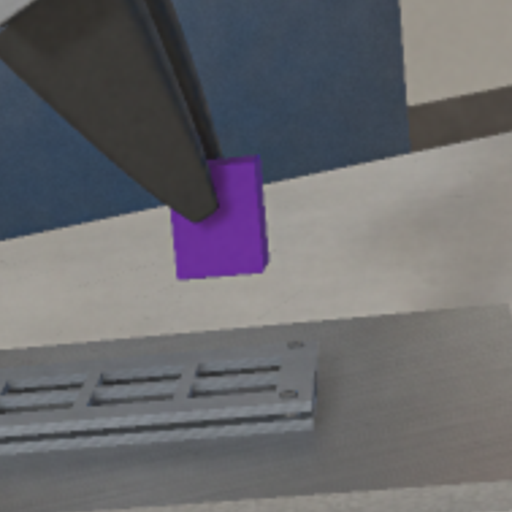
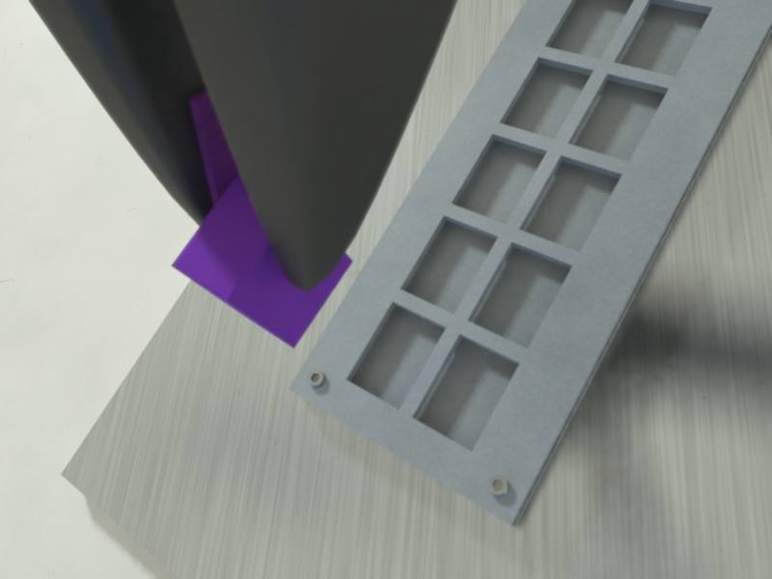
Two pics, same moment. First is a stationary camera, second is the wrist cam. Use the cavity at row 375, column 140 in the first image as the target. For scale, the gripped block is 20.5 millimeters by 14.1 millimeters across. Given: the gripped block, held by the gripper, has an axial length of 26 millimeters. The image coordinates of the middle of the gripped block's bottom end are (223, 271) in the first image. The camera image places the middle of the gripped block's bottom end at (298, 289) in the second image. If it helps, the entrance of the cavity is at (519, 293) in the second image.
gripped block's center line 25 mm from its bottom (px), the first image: (213, 167)
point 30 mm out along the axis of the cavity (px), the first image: (127, 261)
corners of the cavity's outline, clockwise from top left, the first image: (102, 371), (184, 364), (179, 379), (95, 387)
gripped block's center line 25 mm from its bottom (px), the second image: (237, 234)
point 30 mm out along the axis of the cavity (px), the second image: (496, 233)
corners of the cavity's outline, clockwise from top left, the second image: (511, 241), (572, 265), (527, 348), (467, 320)
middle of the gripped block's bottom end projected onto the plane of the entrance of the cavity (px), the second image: (354, 338)
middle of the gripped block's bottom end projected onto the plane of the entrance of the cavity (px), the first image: (236, 398)
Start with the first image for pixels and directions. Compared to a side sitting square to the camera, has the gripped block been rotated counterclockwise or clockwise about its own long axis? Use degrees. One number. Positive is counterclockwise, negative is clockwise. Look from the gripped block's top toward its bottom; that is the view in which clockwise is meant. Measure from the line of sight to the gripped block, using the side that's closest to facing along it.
-7.7
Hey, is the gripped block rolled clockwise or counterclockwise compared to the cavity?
clockwise
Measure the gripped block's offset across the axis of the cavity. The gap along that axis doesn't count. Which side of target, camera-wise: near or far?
Near.
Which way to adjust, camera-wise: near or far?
Far.
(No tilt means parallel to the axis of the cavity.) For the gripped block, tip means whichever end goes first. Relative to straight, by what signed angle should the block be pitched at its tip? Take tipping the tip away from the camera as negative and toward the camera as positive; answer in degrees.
-2.1°
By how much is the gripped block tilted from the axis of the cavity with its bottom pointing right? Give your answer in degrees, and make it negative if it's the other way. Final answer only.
-0.4
